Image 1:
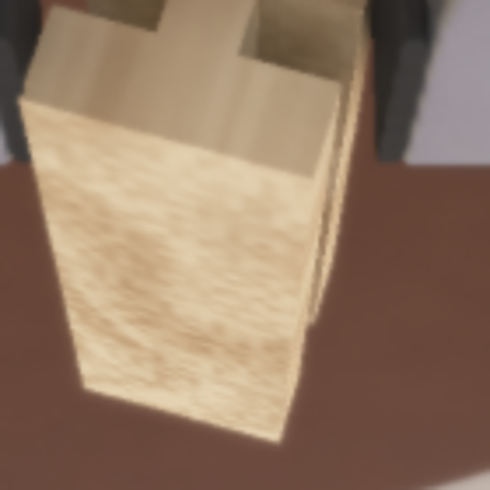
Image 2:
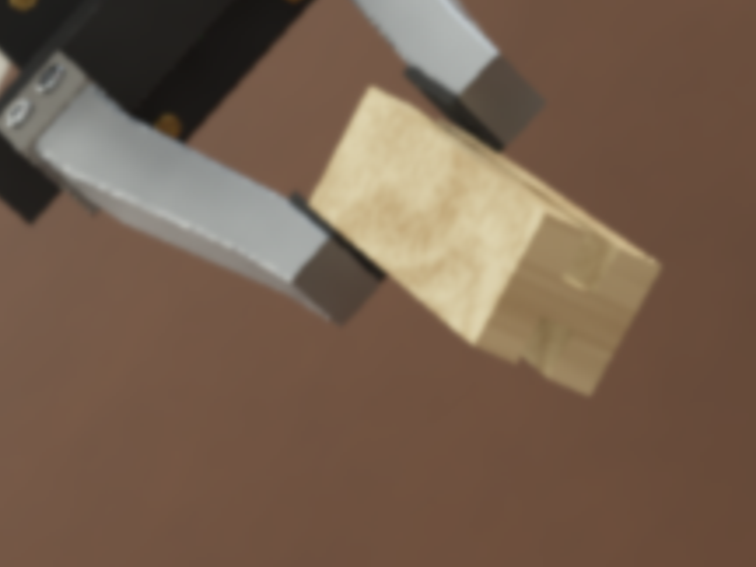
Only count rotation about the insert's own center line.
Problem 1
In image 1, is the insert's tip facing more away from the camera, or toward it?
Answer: Away
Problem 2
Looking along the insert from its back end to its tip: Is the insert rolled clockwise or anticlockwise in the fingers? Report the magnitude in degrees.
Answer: 17° clockwise
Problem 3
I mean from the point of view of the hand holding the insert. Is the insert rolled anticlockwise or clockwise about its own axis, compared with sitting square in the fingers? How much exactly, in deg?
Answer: 17° clockwise
